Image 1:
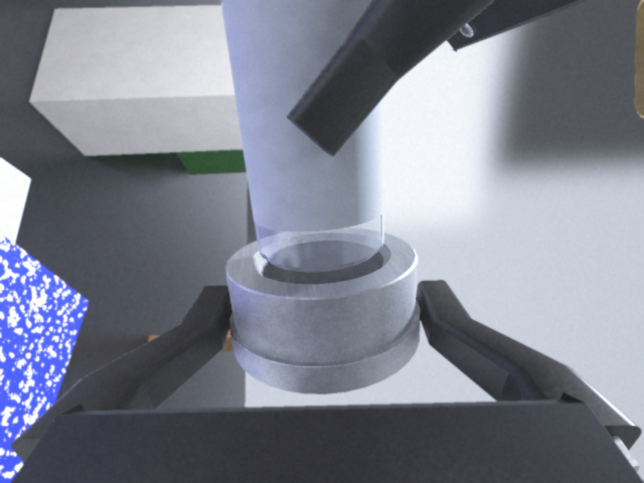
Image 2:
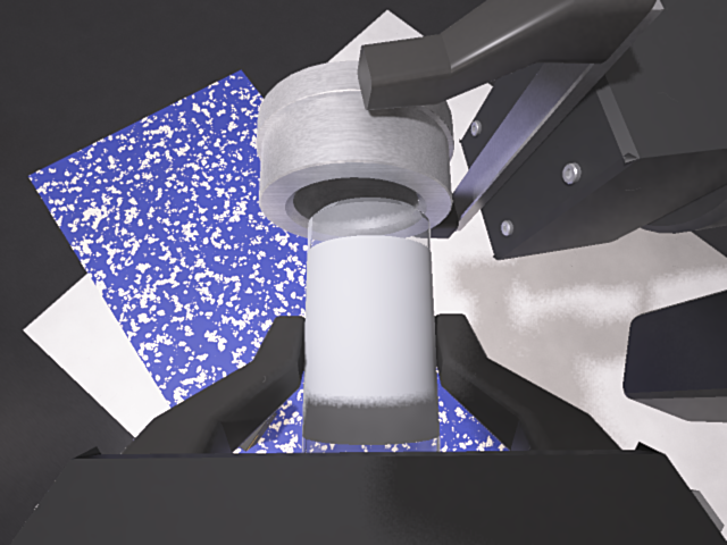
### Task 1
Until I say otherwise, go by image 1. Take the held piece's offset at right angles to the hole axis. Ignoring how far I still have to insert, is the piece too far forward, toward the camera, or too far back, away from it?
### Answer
It's too far forward.
